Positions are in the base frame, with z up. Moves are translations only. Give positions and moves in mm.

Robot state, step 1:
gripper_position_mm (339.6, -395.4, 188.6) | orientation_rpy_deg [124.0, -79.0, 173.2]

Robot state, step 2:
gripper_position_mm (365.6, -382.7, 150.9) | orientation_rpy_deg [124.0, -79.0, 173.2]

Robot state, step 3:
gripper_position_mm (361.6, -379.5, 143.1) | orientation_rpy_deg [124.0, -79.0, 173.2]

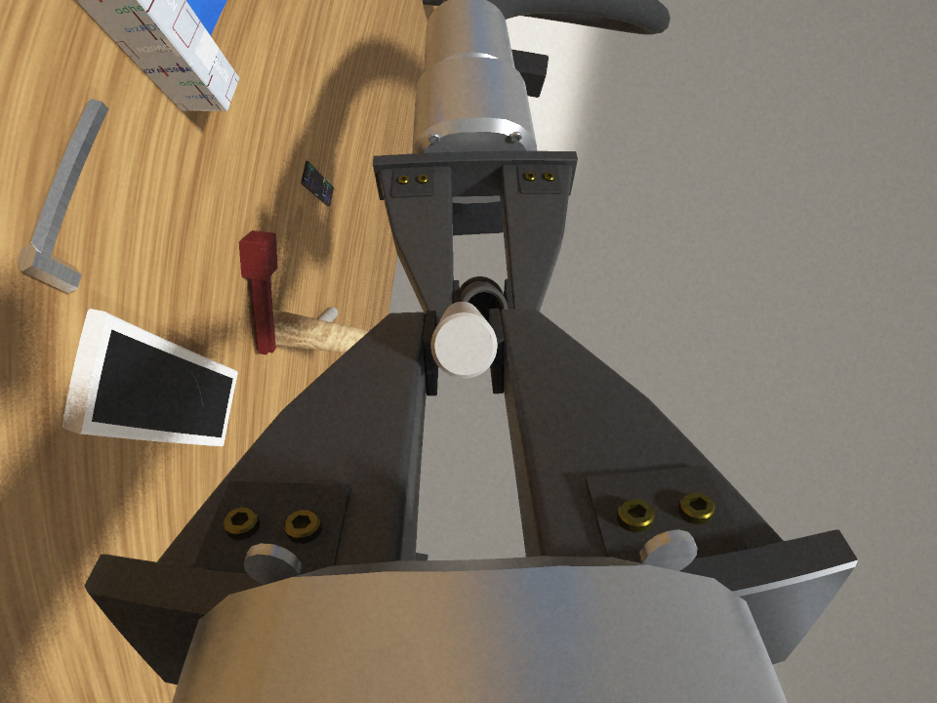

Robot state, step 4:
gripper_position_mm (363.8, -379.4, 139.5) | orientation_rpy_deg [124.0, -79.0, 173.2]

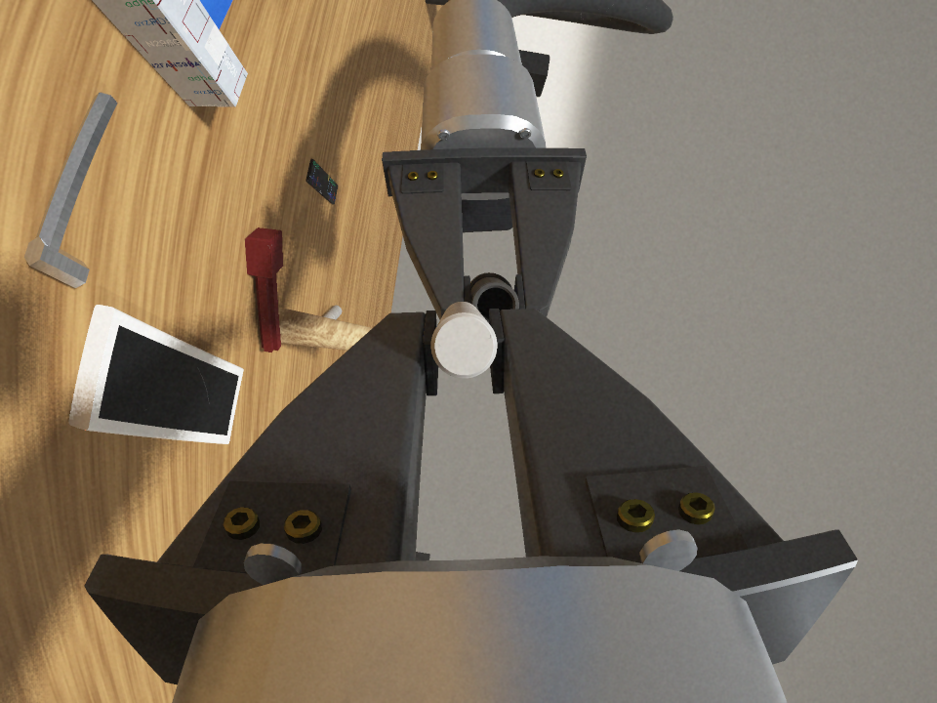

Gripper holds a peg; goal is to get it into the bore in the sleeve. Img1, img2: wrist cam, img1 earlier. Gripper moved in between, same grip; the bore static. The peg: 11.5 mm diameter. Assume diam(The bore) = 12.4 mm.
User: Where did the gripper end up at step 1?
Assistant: (339.6, -395.4, 188.6)
